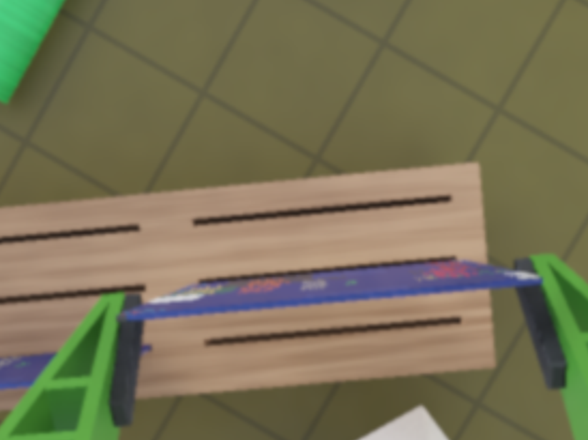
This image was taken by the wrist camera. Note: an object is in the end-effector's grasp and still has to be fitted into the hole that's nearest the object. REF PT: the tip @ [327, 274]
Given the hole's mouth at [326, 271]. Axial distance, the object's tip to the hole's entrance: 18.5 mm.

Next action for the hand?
It's lined up and straight, so guide it straight in.
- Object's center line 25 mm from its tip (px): [327, 279]
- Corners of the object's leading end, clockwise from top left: [197, 284], [458, 260], [458, 265], [198, 288]
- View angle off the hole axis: 2°
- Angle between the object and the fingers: 31°
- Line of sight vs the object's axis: 2°
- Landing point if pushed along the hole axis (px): [327, 271]
